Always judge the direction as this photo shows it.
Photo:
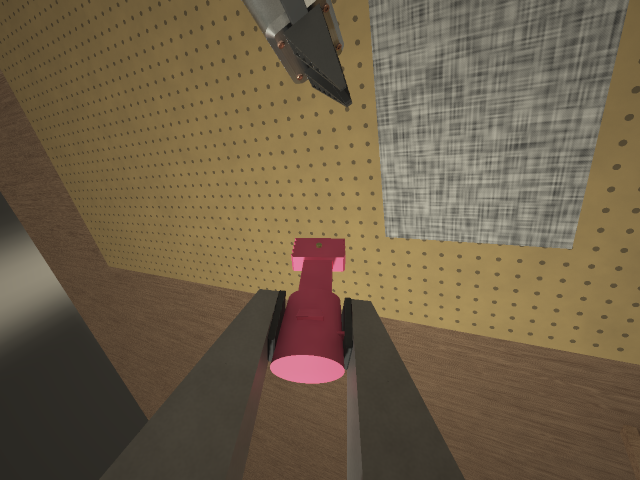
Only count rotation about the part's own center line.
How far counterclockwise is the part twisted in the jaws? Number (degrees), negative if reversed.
+7
